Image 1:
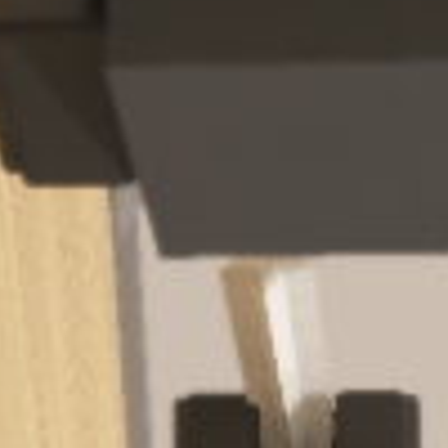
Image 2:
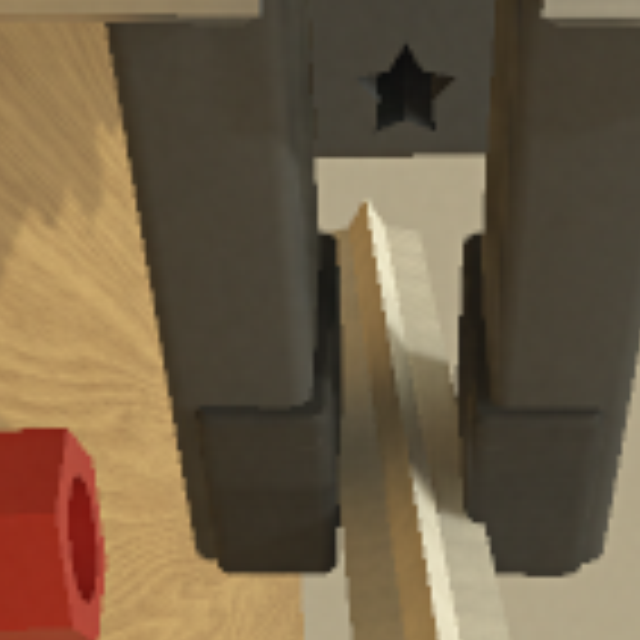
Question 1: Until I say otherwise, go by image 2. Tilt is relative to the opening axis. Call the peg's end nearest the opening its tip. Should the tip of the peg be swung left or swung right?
It should be swung right.

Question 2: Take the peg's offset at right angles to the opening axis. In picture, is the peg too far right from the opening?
No

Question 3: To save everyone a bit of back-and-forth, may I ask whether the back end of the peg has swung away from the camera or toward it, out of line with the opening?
Toward

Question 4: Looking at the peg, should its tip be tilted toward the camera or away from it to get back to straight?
toward

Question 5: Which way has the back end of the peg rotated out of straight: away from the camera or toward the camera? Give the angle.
Toward the camera, 12°
